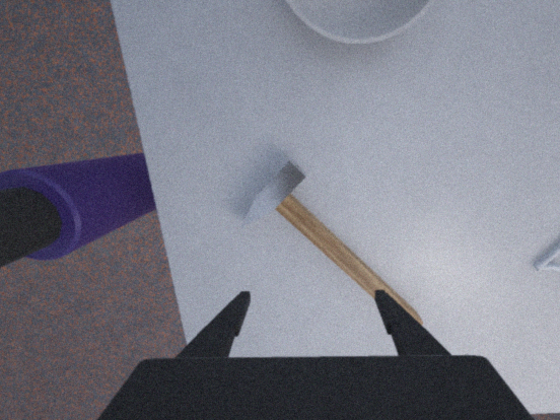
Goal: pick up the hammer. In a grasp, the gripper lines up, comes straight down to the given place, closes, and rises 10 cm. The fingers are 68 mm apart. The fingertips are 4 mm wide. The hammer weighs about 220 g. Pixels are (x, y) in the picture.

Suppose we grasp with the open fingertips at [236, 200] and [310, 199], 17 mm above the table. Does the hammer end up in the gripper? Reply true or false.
true
